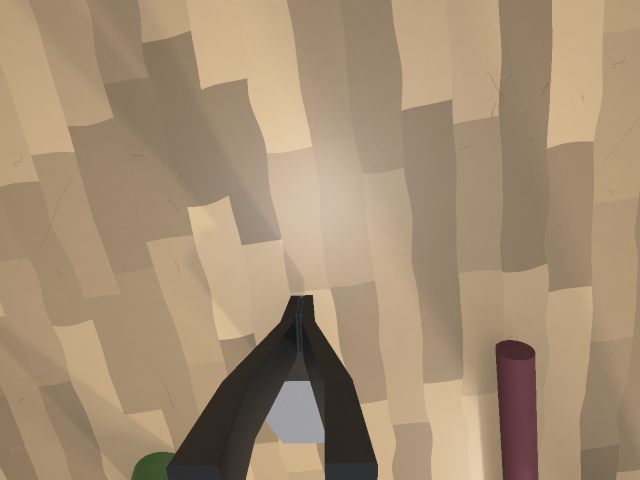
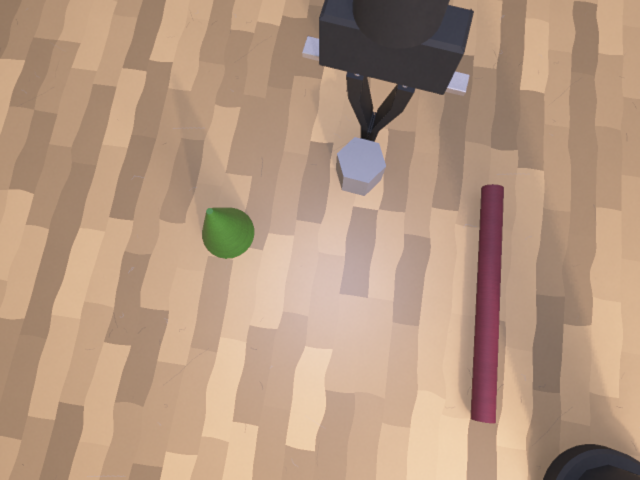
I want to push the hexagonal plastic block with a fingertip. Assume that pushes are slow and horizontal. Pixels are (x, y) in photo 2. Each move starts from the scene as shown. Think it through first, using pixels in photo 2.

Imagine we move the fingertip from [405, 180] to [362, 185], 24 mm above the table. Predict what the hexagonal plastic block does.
Center of mass: [359, 167]
Looking along the push, its line passes 19 mm left of the center of mass.
Pushing on the left turns it clockwise.
Answer: It slides, and turns clockwise by about 30° (seen from above).

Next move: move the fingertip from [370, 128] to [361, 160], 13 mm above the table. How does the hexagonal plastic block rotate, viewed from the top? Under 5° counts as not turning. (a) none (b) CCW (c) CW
Center of mass: [359, 167]
The line of the push goes through the center of mass.
That leaves almost no lever to turn it.
Answer: a

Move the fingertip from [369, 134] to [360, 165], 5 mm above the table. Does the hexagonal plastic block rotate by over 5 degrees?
Center of mass: [359, 167]
The line of the push goes through the center of mass.
That leaves almost no lever to turn it.
Answer: No
